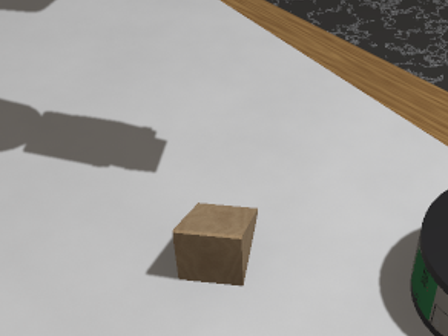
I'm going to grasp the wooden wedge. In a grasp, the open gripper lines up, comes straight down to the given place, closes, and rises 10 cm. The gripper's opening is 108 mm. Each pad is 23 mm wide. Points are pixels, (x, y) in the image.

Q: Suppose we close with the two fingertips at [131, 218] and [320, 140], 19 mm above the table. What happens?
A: The fingers miss it, and close on air.
